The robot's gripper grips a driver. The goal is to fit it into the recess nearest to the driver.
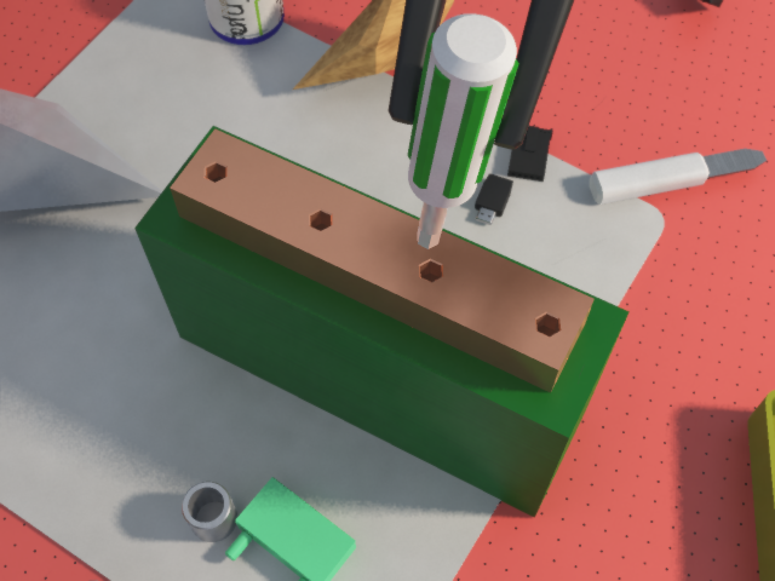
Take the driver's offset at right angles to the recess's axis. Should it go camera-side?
No.
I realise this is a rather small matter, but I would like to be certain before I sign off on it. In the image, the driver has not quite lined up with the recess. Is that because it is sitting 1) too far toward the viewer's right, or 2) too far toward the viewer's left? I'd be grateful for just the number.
2
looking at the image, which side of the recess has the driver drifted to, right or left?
left
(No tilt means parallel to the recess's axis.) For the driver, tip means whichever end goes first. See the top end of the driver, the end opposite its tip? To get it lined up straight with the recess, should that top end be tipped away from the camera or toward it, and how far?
Away from the camera, 3 degrees.
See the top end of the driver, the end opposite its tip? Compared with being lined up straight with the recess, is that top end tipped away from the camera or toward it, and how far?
Toward the camera, 3 degrees.
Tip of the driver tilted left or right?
Left
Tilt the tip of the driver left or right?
Right
